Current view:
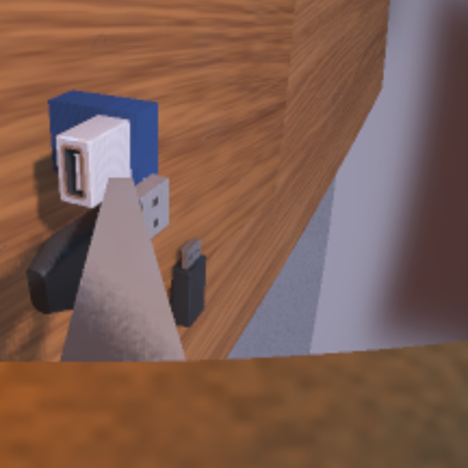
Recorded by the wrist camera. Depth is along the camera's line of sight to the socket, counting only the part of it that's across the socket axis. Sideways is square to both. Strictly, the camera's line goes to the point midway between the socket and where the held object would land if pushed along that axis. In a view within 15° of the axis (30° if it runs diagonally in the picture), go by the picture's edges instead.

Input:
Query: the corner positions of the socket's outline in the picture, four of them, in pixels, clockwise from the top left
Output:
(63, 147), (80, 150), (83, 197), (67, 193)
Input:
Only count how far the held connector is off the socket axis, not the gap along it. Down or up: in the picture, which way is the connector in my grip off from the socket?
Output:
down
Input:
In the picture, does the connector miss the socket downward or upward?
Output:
It misses downward in the picture.
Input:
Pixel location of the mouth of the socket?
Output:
(73, 172)
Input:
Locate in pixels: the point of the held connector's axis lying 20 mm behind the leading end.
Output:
(107, 239)
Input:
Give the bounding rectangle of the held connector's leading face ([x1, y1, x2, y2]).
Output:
[152, 172, 169, 224]
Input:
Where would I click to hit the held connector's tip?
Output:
(161, 198)
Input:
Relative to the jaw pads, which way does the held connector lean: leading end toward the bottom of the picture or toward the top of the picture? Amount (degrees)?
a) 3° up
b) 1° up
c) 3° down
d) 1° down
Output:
a
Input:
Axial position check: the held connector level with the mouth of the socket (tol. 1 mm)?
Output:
Yes
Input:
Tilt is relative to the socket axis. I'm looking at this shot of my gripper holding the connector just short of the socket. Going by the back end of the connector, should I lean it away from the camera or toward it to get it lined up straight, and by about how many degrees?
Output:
Toward the camera, 6°
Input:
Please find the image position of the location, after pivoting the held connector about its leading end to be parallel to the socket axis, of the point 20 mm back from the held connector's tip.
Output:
(114, 237)
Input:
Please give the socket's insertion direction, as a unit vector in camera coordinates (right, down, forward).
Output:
[0.51, -0.40, 0.76]
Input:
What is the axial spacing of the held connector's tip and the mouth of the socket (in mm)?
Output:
0.7
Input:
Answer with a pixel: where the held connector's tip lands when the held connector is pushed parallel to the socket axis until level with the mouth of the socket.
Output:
(162, 197)
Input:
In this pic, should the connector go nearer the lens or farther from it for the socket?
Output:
Farther
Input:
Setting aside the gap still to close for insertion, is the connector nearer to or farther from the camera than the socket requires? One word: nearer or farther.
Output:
nearer
